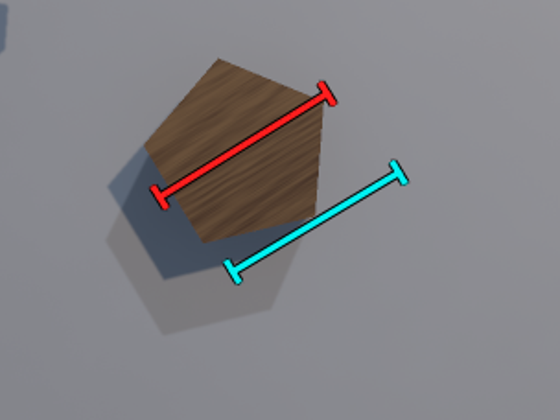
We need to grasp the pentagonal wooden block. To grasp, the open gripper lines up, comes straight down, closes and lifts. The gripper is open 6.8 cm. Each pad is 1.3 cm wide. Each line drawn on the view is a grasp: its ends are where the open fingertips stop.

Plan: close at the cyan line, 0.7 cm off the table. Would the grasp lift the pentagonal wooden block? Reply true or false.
false
